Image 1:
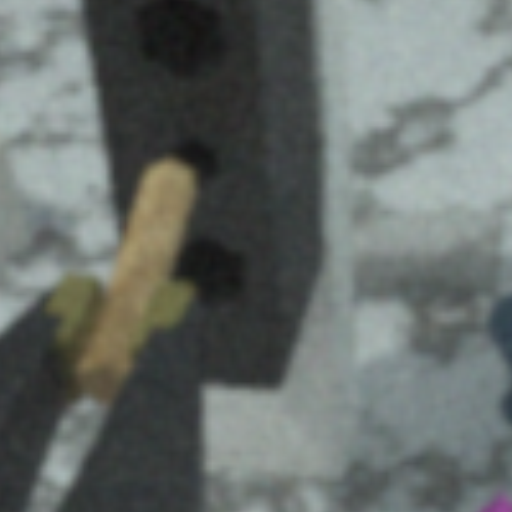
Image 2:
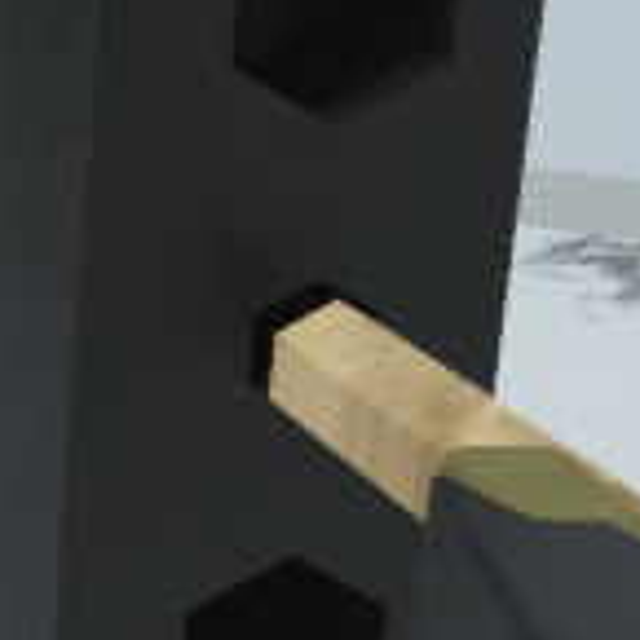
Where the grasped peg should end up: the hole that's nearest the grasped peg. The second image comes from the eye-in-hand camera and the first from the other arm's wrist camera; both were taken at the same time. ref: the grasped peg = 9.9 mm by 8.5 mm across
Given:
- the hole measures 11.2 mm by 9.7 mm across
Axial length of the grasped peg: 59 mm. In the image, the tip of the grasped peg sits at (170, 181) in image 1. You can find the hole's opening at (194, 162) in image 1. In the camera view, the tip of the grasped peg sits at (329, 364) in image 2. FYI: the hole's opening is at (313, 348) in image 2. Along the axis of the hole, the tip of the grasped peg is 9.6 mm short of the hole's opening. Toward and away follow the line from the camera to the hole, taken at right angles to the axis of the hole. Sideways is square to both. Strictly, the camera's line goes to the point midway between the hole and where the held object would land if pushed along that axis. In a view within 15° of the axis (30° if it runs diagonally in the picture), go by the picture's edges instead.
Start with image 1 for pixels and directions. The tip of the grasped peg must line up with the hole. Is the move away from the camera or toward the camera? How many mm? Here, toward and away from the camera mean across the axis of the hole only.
0.5 mm away
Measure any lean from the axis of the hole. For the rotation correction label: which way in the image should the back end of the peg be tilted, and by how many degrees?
Left, 4°
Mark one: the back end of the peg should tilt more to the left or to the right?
left
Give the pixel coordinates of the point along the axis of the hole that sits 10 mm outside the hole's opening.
(182, 190)
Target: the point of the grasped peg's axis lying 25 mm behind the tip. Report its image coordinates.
(145, 260)
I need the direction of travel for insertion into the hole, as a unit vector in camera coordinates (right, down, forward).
[0.21, -0.71, 0.68]
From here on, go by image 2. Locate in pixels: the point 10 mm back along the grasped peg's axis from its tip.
(388, 407)
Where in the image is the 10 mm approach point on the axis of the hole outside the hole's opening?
(358, 387)
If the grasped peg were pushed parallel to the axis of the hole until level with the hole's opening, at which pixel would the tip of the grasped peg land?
(287, 328)
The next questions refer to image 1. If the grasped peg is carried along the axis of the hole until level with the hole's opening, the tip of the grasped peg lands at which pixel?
(183, 154)
